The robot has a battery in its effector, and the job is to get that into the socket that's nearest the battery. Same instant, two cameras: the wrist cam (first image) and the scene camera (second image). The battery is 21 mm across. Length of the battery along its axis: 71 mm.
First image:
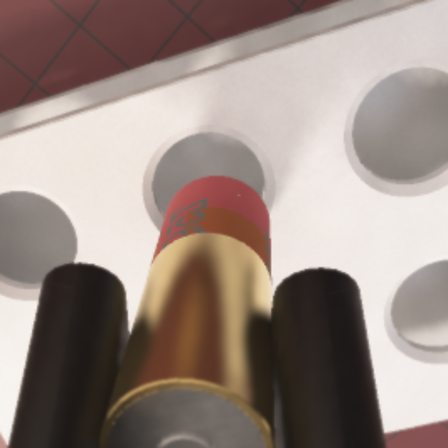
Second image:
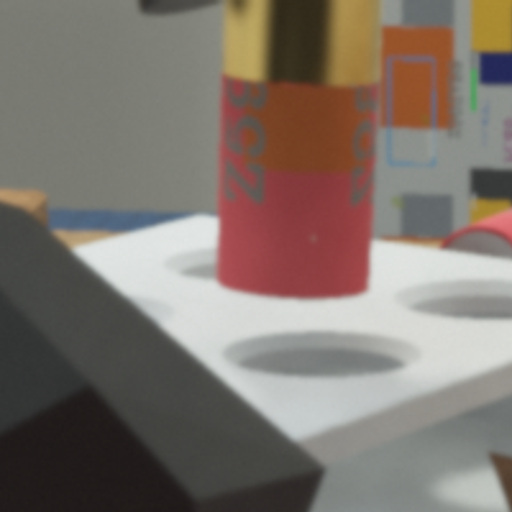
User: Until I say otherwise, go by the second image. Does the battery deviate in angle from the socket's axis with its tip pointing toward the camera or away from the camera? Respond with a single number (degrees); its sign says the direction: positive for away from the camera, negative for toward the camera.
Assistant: -2.3
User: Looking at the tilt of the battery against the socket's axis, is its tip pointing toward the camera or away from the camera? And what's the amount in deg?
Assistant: toward, 2.3 degrees
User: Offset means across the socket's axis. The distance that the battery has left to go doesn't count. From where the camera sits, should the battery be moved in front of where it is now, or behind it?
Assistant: in front
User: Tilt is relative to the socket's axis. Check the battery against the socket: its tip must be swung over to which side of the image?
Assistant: Right
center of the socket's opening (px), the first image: (208, 190)
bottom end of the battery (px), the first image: (217, 225)
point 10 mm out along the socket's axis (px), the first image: (208, 208)
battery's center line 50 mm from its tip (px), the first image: (198, 362)
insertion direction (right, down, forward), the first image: [0.06, -0.47, 0.88]
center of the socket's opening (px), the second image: (322, 353)
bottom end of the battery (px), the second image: (292, 287)
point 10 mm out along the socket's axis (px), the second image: (321, 280)
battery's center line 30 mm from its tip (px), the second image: (301, 61)
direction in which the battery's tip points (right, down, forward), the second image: [-0.06, 0.93, 0.35]
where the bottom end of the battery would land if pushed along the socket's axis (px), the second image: (293, 349)
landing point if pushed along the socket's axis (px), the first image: (216, 209)
